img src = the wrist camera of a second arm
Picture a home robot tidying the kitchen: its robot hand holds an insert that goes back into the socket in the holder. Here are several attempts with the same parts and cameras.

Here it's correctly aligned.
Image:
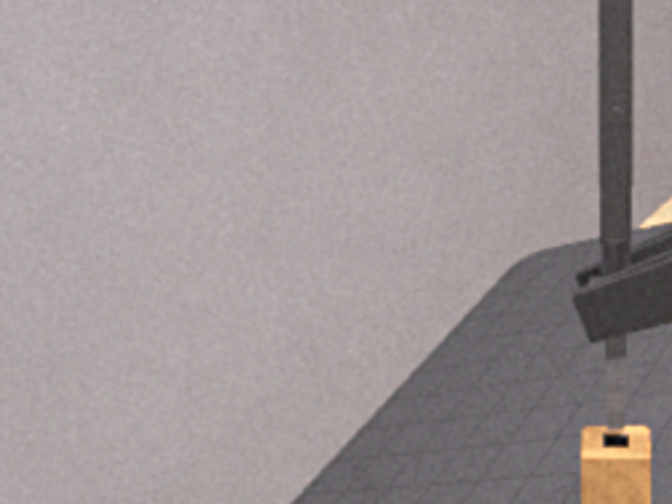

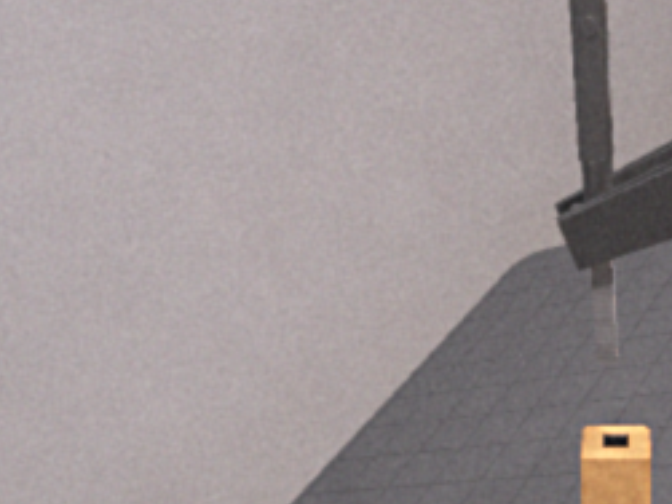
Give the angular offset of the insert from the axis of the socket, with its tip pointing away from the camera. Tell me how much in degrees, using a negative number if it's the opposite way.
0
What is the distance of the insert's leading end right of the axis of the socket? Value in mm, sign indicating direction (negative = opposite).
-1
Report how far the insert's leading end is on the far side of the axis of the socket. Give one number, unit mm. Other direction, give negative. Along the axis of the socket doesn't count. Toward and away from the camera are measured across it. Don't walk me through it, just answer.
-2
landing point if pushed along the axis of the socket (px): [607, 446]
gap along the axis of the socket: 12 mm

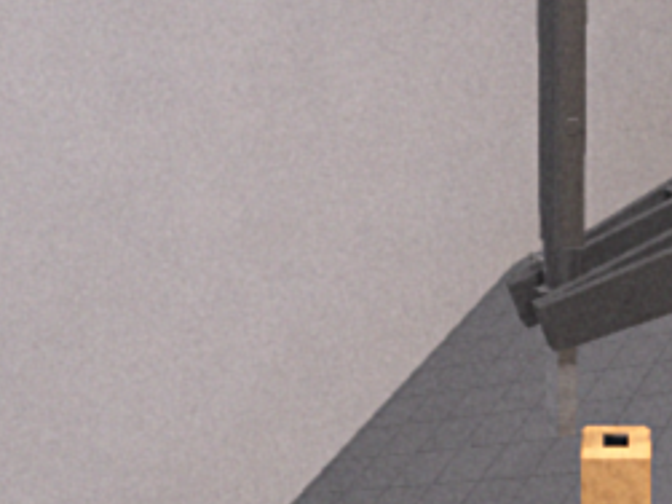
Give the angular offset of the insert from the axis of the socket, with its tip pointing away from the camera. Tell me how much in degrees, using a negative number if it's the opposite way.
0
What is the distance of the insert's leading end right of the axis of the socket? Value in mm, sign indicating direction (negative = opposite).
-7
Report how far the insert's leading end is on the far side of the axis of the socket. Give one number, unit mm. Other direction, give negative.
1
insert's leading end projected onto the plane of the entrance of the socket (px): [561, 439]
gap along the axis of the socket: 1 mm

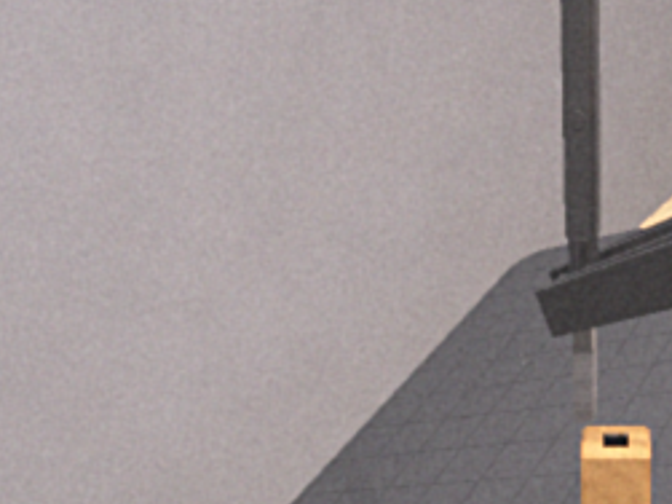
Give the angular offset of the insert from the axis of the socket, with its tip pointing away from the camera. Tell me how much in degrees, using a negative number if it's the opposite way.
0
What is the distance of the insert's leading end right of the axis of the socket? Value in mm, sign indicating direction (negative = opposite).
-4
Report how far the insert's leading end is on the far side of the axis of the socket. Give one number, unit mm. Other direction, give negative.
5
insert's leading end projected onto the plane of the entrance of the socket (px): [585, 428]
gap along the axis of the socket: 2 mm

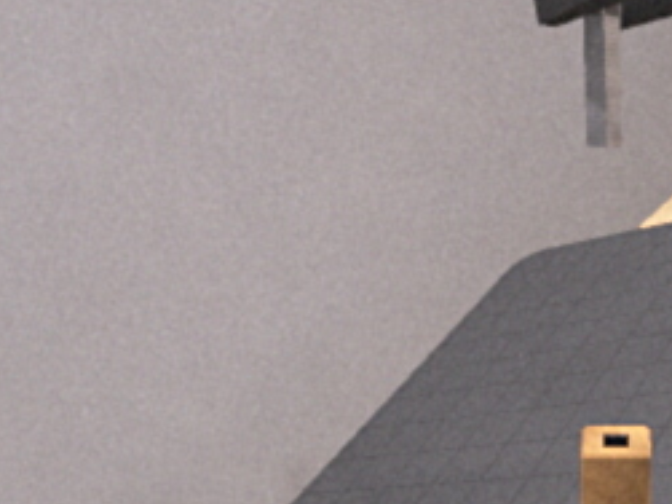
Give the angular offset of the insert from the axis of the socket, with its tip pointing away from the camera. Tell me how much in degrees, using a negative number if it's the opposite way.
-5
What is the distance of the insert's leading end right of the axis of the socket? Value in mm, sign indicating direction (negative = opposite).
-1
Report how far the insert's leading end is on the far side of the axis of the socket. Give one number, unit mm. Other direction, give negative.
-2
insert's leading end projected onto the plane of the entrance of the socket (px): [605, 444]
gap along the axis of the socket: 38 mm

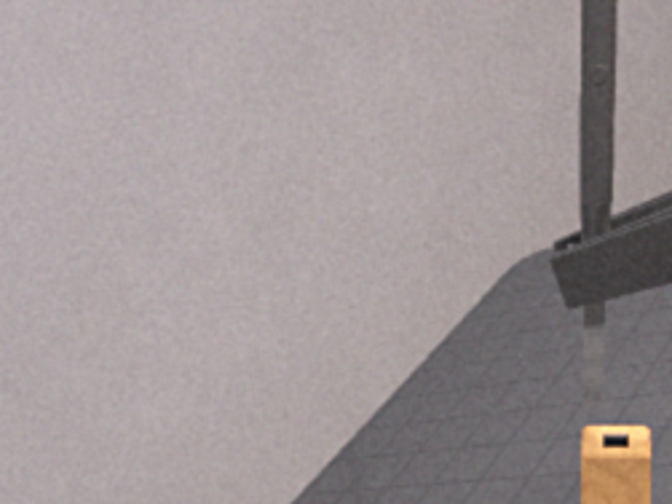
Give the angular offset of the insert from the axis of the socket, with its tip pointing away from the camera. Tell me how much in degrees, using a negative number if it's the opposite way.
-2
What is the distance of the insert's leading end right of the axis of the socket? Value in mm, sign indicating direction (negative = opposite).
-3
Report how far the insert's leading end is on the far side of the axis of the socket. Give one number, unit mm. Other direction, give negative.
-3
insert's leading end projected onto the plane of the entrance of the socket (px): [592, 449]
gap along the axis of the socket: 7 mm

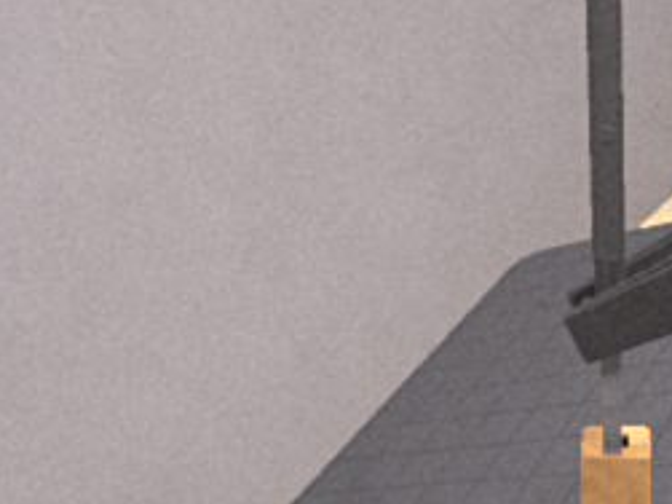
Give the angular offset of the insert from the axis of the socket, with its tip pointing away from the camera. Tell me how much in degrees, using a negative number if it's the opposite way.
-3
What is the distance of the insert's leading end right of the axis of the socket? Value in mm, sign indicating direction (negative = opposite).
0
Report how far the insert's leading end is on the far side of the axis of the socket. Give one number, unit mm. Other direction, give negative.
-4
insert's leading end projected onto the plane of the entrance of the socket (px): [613, 450]
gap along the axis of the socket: 0 mm

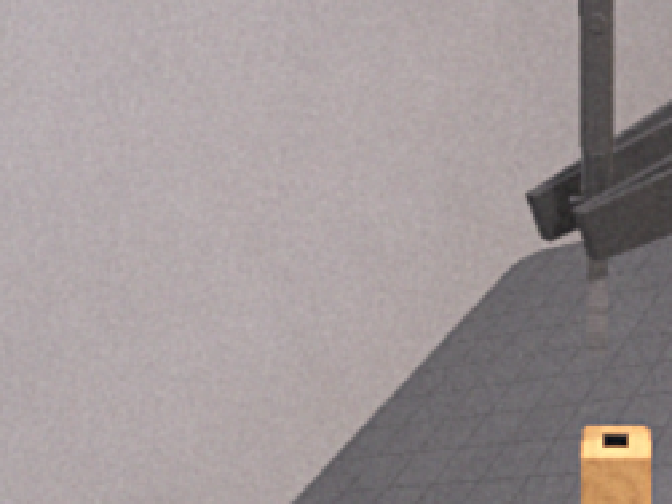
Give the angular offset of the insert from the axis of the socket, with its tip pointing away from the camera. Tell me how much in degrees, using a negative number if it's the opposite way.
0
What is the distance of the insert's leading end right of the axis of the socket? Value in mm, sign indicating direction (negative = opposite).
-2
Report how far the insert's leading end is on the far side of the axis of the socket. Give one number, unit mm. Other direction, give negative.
1
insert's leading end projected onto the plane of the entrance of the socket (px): [598, 436]
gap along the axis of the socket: 12 mm
